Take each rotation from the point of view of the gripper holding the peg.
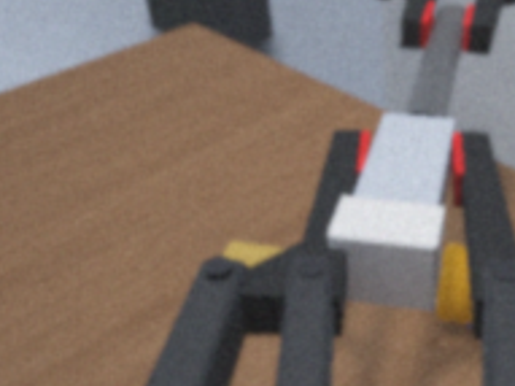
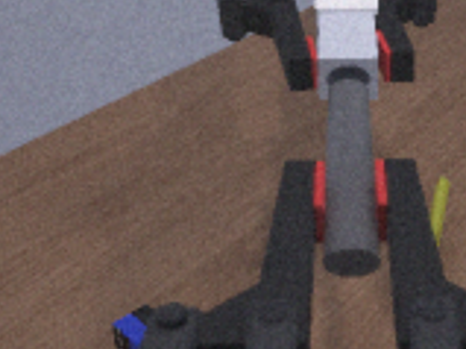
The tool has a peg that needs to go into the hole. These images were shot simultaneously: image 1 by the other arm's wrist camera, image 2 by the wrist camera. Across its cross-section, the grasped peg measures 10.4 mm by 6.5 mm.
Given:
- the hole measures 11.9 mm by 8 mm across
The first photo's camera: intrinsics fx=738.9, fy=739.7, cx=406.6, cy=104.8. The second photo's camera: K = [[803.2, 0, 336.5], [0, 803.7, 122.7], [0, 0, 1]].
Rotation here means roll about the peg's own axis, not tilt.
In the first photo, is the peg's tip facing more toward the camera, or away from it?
toward
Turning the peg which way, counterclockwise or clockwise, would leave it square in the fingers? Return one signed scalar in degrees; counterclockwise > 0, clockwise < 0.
0
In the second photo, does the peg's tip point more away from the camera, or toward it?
away
